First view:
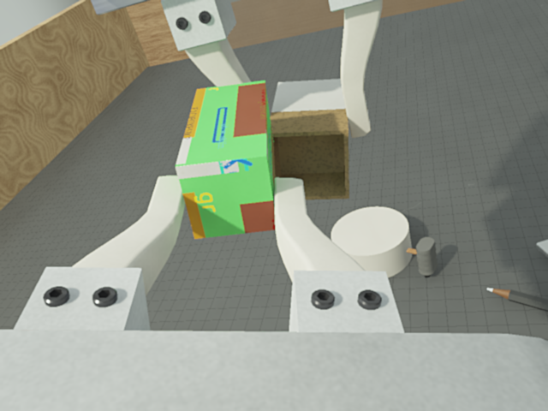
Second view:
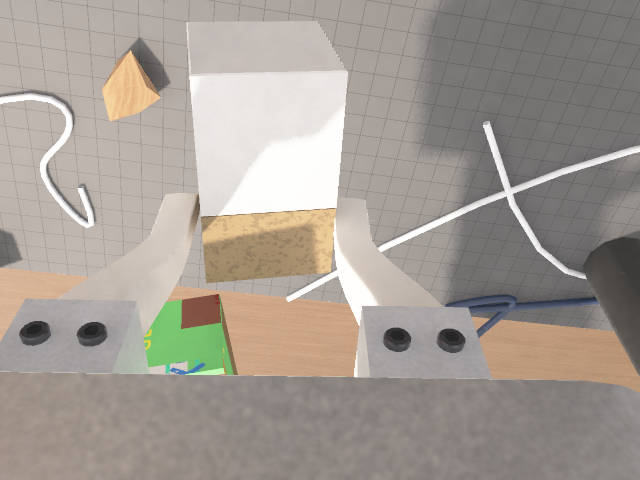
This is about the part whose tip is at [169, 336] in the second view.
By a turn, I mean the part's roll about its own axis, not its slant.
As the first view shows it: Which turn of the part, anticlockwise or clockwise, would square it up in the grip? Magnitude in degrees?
clockwise, 9°

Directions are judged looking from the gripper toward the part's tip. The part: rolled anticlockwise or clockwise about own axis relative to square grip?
anticlockwise

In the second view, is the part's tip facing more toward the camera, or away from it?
toward

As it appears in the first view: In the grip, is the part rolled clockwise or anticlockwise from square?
anticlockwise
